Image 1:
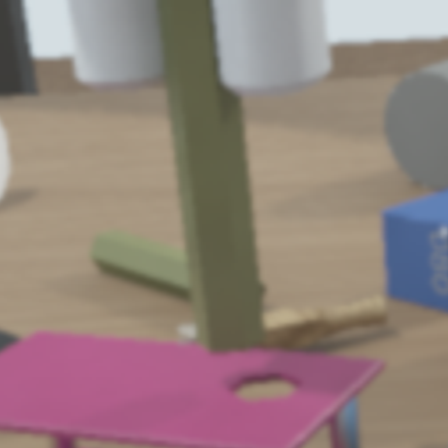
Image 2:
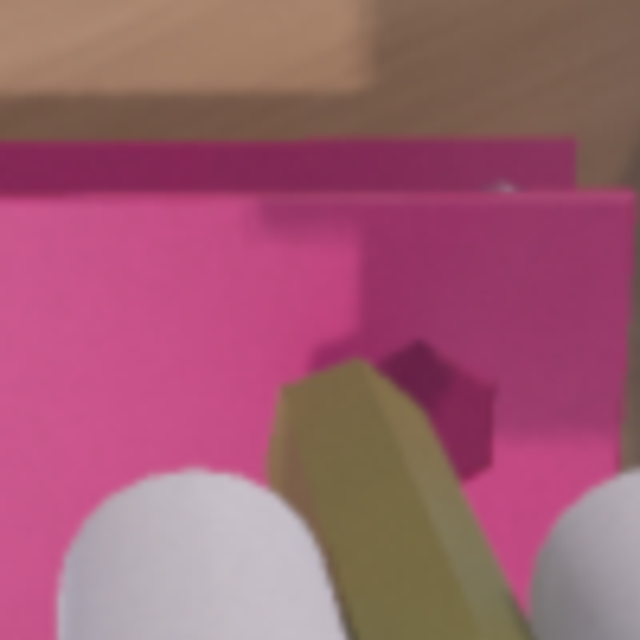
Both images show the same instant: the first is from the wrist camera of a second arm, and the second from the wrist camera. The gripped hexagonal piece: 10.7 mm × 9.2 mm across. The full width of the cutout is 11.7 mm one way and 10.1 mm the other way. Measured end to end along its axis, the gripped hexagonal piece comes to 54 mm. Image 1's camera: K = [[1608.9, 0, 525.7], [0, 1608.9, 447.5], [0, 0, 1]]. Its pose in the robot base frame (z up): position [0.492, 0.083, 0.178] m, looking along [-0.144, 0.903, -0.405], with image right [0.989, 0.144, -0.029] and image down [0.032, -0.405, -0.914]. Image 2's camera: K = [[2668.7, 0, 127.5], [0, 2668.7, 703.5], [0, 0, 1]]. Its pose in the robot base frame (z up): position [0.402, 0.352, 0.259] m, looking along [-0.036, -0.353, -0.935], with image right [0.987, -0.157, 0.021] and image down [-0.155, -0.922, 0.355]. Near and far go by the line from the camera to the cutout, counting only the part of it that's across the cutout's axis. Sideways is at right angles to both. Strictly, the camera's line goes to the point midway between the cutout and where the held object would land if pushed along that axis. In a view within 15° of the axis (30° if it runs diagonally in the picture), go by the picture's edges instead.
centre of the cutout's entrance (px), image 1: x=265, y=386
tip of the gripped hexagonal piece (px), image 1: x=231, y=343
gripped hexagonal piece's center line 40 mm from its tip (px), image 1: x=202, y=80
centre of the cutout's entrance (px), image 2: x=416, y=426
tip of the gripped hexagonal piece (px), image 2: x=342, y=437
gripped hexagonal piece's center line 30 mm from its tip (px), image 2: x=397, y=584
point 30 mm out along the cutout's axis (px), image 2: x=482, y=565
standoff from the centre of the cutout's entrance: 6.2 mm
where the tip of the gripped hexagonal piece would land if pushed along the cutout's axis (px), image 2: x=333, y=412
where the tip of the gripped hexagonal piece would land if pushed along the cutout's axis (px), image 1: x=235, y=380
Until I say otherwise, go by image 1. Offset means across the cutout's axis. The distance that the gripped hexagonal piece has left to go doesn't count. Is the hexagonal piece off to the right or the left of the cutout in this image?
The left
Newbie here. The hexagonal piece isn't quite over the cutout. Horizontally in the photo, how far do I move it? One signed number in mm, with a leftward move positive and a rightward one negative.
-4.4 mm
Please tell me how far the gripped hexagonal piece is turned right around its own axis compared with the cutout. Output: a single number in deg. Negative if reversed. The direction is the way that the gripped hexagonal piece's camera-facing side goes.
-10.0
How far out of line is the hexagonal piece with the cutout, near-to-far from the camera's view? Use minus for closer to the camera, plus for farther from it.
+3.5 mm
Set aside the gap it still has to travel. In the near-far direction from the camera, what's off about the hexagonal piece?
It's too far from the camera.
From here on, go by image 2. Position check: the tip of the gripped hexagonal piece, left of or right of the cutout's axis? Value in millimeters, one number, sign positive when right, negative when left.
-4.6
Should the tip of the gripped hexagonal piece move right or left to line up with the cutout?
right
